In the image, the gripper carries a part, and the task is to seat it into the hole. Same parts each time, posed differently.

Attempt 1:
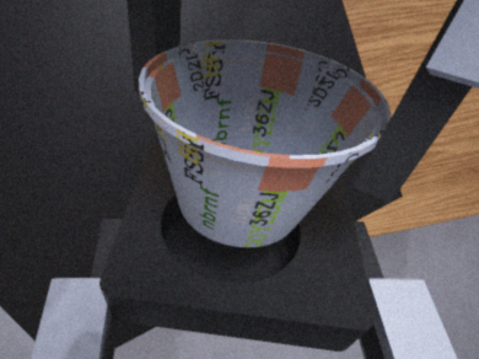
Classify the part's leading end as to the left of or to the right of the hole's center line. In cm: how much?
0.13 cm right
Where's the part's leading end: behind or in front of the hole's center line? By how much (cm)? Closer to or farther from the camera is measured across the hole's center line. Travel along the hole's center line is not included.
0.27 cm behind

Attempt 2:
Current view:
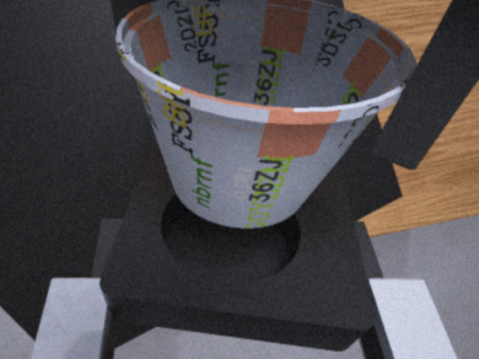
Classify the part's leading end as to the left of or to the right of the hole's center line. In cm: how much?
0.00 cm
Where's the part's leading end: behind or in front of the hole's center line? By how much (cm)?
0.00 cm

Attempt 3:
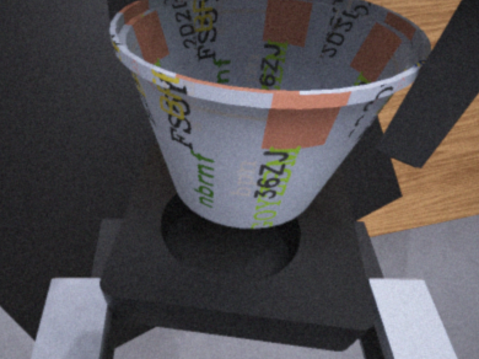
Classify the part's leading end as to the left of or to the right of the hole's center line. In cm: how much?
0.13 cm right
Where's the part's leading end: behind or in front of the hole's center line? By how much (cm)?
0.27 cm in front

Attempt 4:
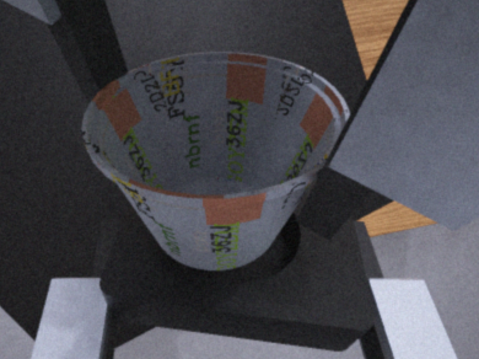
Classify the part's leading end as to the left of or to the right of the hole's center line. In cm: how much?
0.53 cm left
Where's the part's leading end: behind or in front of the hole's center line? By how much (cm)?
0.51 cm in front

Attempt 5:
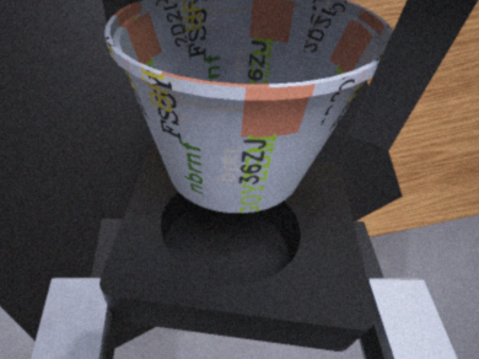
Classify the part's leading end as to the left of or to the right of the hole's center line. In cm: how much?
0.19 cm left
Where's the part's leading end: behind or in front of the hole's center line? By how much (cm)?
0.42 cm behind

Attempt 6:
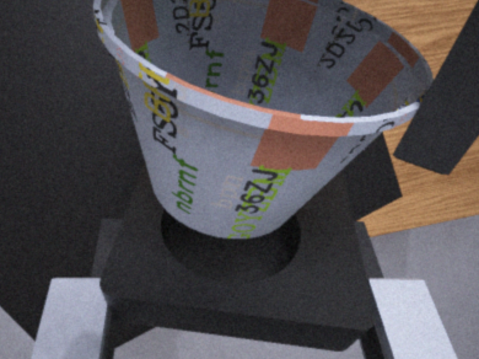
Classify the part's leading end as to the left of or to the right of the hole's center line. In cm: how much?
0.37 cm left
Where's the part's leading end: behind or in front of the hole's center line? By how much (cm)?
0.76 cm in front

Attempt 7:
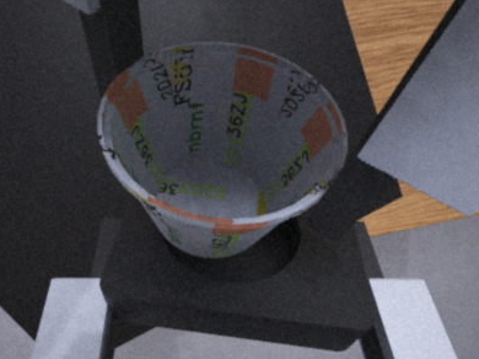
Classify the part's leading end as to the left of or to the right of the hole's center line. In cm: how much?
0.74 cm left
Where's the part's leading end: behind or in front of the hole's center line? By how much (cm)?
0.31 cm behind

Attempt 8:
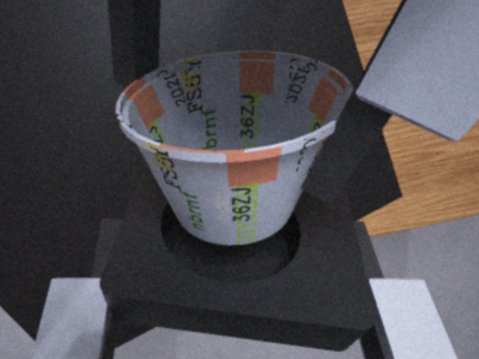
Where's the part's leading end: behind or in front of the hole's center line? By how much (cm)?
0.50 cm behind
